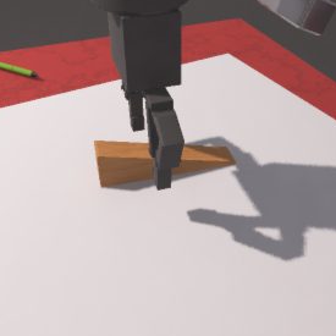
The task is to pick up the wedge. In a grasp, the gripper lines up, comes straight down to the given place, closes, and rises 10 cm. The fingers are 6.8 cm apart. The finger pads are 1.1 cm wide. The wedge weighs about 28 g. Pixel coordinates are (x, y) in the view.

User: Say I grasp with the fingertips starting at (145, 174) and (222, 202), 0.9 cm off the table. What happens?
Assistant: A finger hits the wedge on the way in.
